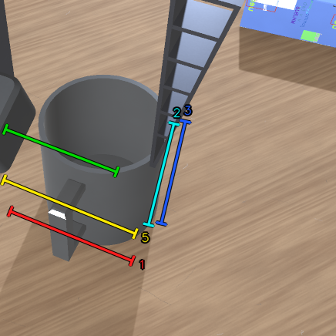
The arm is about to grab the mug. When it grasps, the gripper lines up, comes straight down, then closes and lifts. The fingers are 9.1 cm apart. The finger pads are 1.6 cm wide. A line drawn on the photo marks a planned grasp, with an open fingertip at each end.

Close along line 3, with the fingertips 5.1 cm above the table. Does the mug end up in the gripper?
No
